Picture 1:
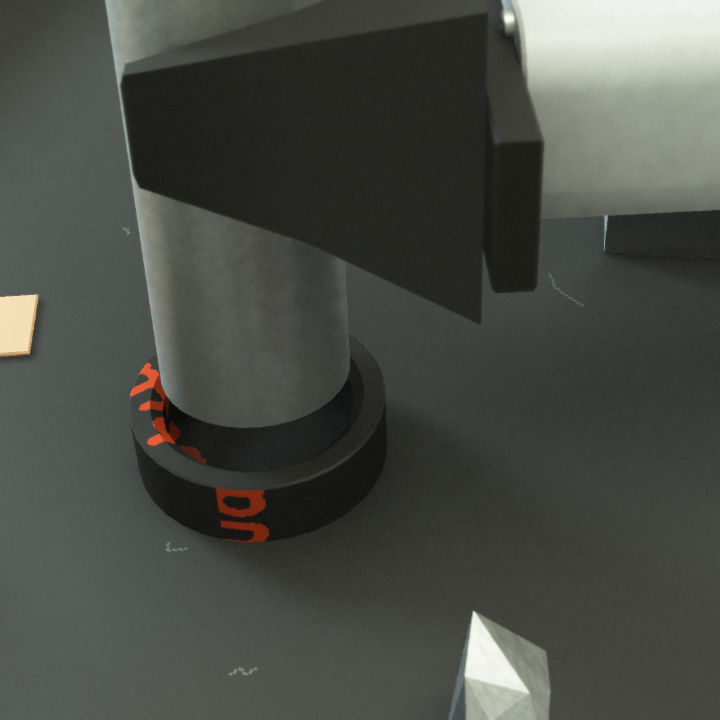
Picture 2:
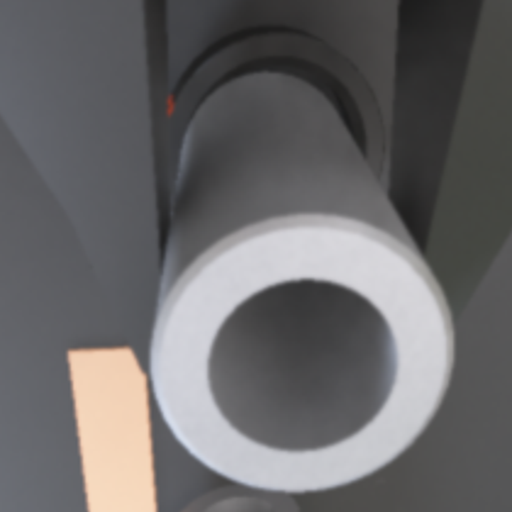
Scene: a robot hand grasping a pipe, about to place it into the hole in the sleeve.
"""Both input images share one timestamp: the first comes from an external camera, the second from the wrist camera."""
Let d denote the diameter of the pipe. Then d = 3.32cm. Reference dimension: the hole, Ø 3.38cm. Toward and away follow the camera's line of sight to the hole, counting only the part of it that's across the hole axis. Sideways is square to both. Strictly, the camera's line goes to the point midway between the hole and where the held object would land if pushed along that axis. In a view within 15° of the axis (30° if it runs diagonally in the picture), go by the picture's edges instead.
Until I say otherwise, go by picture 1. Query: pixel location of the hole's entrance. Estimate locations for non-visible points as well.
(257, 394)
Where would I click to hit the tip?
(255, 367)
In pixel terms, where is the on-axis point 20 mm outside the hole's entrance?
(247, 307)
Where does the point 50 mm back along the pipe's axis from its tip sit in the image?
(230, 110)
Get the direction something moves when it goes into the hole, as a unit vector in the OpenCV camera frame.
[0.03, 0.74, 0.67]
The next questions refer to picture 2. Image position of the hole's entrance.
(274, 159)
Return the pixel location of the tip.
(264, 164)
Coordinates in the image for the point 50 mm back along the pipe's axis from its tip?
(279, 246)
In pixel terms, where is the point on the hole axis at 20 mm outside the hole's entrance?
(290, 185)
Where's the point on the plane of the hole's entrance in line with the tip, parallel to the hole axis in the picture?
(262, 159)
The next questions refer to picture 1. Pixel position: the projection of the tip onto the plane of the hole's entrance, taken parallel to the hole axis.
(257, 384)
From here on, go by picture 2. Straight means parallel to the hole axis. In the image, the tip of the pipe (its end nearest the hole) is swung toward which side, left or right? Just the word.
right
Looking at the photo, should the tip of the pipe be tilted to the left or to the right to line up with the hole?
To the left.
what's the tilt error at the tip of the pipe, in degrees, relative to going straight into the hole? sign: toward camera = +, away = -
-3°
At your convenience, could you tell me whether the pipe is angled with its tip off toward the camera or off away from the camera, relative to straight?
Away
